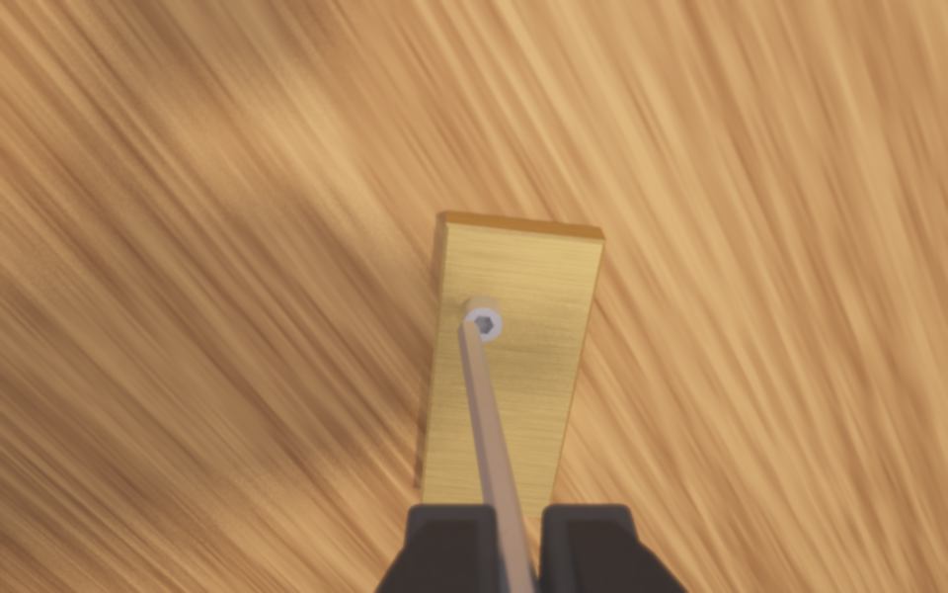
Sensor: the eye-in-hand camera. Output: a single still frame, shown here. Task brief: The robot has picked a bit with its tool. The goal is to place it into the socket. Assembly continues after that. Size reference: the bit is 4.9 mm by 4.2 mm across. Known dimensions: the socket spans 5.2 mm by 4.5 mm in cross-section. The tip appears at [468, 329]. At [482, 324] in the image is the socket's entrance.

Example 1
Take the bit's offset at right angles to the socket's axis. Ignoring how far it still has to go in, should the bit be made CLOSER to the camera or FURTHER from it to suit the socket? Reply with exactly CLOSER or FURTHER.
FURTHER

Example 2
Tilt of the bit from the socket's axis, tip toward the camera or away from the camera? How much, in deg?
Away, 5°

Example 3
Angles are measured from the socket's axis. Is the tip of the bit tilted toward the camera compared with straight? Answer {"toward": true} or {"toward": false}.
{"toward": false}

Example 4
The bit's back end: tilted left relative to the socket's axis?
No

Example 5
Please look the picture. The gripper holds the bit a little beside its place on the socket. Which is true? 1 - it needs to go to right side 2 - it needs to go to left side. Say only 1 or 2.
1

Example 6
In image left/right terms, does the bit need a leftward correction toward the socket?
No

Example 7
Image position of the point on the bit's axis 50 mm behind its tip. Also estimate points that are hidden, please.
[495, 470]

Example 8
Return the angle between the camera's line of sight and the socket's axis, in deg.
28°

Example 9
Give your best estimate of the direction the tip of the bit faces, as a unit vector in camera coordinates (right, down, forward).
[-0.09, -0.37, 0.92]

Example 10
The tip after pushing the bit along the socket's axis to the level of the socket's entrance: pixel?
[469, 310]

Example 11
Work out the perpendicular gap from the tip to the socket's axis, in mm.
4.7 mm

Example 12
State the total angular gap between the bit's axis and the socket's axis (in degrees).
8°
